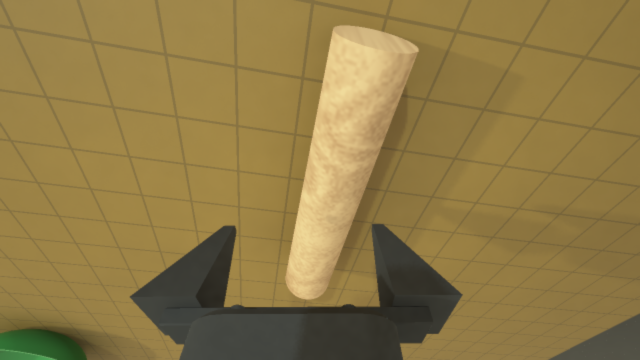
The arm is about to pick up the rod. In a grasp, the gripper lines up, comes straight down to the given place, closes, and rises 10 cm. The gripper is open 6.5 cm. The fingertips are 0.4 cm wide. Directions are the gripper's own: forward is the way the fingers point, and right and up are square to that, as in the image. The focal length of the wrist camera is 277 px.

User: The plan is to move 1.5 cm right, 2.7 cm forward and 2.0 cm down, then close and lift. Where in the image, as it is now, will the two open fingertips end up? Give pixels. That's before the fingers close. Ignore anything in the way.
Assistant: (278, 213) and (387, 212)

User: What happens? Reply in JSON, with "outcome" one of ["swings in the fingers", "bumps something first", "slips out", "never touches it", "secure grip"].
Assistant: {"outcome": "slips out"}
